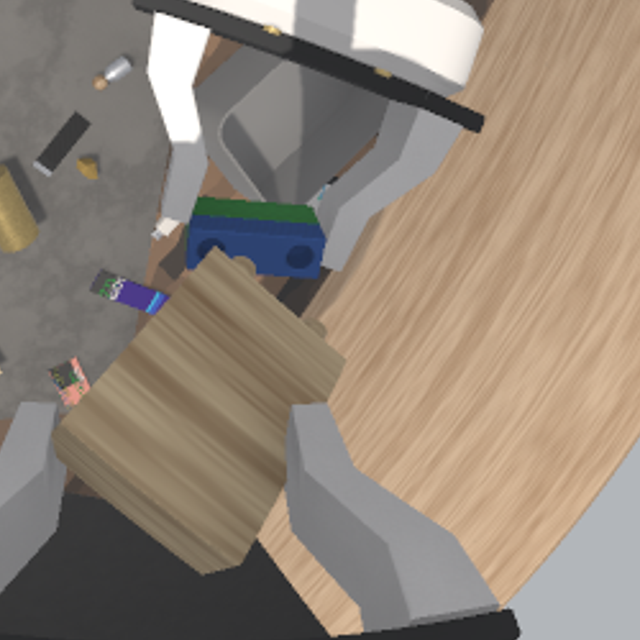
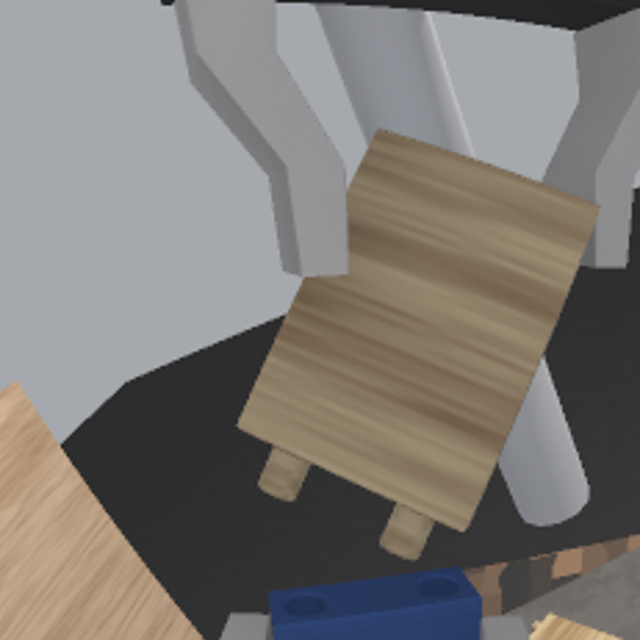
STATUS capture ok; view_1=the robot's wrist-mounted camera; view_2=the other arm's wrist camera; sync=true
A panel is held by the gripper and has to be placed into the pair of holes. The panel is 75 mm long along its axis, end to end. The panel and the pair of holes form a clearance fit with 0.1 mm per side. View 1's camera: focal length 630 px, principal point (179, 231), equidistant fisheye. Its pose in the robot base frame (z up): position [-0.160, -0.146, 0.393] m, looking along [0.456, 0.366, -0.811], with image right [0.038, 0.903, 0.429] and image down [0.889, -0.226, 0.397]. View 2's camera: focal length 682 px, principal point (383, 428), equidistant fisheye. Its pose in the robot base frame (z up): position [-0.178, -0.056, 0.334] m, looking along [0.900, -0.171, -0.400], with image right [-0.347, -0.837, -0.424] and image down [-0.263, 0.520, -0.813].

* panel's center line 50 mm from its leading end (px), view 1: (194, 424)
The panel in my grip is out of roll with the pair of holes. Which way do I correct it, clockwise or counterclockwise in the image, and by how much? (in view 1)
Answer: Counterclockwise, by 27°.
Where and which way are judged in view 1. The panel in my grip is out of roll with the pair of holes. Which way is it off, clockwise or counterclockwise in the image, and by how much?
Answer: Clockwise, by 27°.
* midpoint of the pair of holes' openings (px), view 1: (256, 255)
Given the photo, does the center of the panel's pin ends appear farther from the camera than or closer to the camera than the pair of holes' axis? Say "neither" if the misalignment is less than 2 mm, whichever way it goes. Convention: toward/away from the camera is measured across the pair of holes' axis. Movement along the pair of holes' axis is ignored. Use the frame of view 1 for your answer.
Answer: farther
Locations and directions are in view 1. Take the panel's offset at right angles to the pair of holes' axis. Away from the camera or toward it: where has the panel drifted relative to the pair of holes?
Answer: Away from it
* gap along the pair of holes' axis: 13.8 mm
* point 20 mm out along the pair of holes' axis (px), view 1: (264, 292)
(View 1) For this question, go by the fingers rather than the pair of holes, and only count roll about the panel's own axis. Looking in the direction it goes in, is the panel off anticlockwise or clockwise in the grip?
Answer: clockwise
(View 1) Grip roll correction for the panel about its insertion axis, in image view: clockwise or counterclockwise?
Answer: counterclockwise
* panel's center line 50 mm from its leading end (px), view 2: (440, 286)
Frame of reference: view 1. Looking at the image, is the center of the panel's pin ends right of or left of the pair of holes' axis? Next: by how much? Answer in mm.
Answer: right, 3.6 mm
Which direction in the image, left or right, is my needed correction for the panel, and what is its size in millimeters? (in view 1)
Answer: Left, 3.6 mm
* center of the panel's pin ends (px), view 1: (279, 297)
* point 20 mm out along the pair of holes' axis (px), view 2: (369, 500)
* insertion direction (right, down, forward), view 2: [0.03, 0.96, 0.29]
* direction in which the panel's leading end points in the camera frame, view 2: [-0.41, 0.91, -0.01]
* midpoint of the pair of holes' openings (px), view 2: (373, 594)
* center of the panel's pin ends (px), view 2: (335, 523)
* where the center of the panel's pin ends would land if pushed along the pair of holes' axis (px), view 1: (273, 272)
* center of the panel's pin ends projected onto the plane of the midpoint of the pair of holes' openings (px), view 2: (338, 585)
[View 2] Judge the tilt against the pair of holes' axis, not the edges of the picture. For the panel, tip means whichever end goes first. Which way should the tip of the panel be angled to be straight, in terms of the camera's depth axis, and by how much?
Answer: Away from the camera, 16°
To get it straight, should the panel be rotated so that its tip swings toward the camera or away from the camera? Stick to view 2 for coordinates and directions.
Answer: Away from the camera
